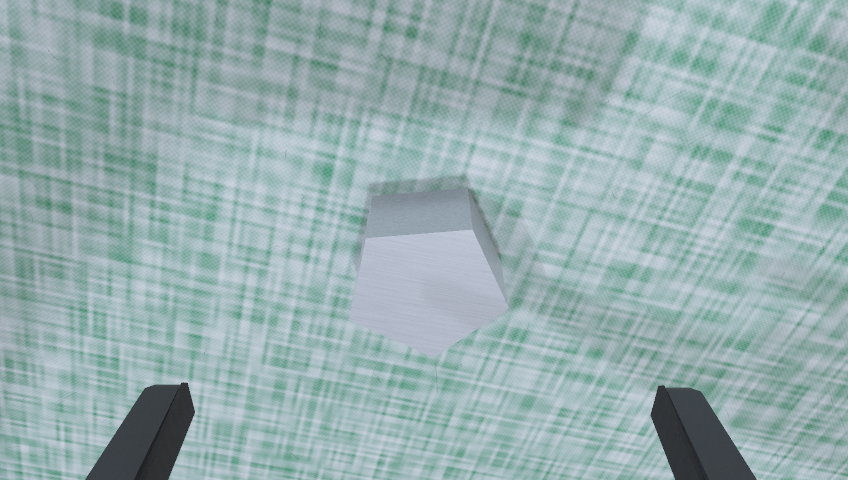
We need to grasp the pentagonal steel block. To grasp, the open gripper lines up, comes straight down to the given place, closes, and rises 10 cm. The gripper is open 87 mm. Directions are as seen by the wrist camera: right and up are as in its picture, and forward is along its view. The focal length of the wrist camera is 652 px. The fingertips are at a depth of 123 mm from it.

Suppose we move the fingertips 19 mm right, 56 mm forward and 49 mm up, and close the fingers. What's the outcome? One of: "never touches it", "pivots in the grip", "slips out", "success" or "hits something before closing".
never touches it

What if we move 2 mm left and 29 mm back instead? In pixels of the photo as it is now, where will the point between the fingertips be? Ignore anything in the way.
(408, 448)

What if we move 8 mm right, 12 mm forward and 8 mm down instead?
(462, 421)
